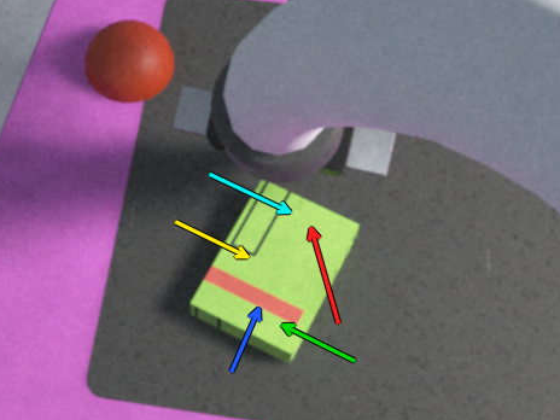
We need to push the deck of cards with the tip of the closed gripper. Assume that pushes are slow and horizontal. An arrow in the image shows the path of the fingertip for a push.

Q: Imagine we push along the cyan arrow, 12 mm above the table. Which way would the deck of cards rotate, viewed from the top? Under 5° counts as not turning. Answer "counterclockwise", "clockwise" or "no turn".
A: clockwise
